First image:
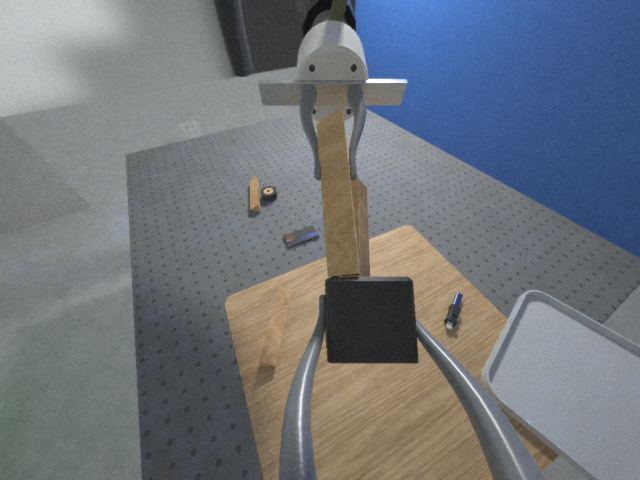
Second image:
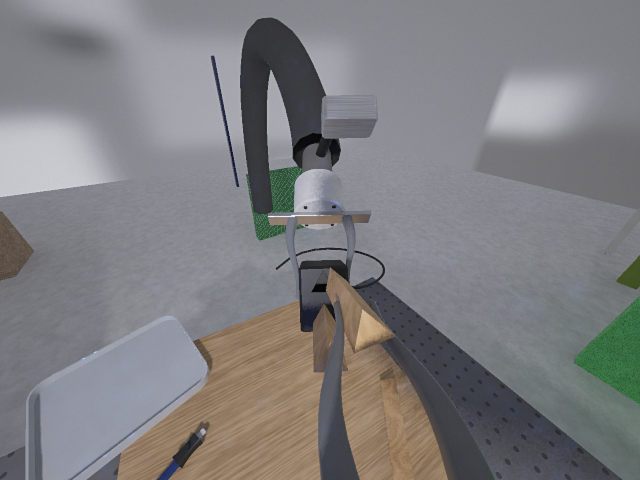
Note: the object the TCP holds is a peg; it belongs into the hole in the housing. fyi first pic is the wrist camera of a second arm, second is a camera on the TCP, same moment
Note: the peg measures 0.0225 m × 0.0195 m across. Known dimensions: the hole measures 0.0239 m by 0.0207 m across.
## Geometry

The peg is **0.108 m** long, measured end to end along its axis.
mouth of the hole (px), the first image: [365, 277]
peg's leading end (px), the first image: [348, 275]
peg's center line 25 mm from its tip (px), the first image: [345, 234]
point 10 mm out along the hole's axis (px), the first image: [364, 261]
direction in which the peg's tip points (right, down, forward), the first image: [0.07, 0.98, -0.21]
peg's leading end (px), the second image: [334, 279]
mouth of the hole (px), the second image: [323, 284]
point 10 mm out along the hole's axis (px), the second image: [324, 287]
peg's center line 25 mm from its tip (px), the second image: [339, 287]
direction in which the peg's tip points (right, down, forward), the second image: [-0.10, -0.07, 0.99]
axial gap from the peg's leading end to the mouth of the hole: 1.1 mm
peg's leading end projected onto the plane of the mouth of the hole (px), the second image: [334, 279]
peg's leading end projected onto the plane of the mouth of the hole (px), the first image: [348, 277]
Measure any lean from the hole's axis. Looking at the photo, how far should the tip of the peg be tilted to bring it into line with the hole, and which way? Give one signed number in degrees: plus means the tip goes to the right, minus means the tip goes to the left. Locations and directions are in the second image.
3.9°
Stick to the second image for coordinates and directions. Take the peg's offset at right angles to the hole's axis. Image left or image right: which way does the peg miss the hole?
Image right
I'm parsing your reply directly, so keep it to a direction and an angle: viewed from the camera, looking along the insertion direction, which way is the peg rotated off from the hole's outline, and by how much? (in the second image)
counterclockwise 18.6°
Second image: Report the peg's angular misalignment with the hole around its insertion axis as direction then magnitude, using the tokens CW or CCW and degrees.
CCW 18.6
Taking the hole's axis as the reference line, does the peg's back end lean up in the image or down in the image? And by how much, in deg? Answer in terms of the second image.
1.7° down
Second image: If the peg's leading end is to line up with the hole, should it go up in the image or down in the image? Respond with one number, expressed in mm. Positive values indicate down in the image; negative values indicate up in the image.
5.0
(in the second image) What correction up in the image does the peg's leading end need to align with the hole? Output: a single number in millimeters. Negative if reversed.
-5.0
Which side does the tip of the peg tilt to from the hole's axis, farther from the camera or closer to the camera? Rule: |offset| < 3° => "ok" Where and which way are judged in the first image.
ok
